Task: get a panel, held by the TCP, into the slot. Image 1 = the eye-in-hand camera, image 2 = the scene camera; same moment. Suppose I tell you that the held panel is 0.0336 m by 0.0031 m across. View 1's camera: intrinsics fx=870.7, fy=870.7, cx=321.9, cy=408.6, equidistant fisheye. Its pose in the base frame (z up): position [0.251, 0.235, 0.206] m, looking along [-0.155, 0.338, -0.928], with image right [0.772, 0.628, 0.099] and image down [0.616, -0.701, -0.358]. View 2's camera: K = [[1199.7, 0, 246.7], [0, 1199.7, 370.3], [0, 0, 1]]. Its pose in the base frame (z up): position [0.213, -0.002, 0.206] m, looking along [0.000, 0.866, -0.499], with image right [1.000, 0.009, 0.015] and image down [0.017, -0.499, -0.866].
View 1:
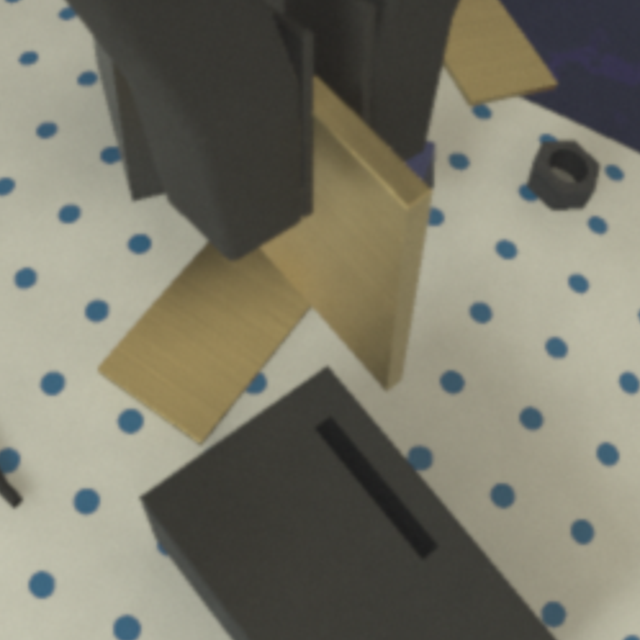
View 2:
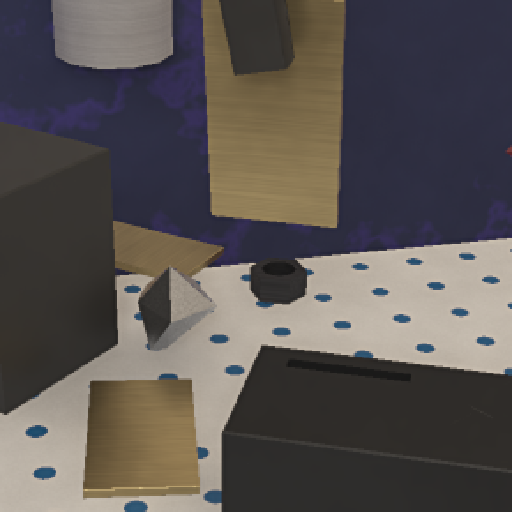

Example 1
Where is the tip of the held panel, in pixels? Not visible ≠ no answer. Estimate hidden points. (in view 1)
[326, 309]
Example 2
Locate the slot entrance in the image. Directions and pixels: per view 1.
[376, 486]
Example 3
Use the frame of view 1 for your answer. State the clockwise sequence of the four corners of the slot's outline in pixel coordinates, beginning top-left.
[313, 427], [330, 415], [439, 546], [422, 560]
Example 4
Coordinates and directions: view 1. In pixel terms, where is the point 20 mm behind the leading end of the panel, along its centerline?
[321, 259]
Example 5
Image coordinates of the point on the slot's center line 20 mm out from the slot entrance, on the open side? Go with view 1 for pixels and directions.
[393, 456]
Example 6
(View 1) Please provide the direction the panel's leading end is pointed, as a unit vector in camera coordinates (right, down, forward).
[0.04, 0.25, 0.97]
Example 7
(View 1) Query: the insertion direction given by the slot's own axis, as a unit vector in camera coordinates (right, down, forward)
[-0.10, 0.36, 0.93]
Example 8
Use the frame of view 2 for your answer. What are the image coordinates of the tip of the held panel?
[274, 218]
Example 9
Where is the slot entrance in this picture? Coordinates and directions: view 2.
[348, 370]
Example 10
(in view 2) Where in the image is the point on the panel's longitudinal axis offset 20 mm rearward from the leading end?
[274, 152]
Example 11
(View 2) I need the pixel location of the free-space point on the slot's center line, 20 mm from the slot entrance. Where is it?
[352, 306]
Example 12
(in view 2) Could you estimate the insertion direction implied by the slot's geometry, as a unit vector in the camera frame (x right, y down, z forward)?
[-0.01, 0.87, 0.50]
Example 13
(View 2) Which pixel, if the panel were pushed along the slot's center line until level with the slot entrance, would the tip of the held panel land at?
[270, 362]
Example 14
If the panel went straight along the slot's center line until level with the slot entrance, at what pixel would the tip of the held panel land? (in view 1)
[304, 407]
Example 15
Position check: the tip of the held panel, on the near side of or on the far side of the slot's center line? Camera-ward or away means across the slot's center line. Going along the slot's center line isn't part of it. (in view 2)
Far side
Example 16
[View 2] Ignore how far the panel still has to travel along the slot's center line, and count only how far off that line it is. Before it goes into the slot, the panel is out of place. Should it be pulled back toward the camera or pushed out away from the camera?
Pulled back
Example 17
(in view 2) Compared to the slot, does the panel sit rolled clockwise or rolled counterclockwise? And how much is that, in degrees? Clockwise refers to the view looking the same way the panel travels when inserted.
Counterclockwise, 1°
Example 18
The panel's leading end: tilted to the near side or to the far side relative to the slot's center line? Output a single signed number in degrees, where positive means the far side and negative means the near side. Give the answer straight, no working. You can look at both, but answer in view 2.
10
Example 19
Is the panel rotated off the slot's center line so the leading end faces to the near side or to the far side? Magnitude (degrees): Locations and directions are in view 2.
Far side, 10°
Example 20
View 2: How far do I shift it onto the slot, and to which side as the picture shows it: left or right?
22.1 mm to the right
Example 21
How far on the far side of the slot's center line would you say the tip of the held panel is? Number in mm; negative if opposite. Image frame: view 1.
10.9
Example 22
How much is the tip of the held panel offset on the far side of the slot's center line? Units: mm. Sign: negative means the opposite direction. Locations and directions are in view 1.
10.9
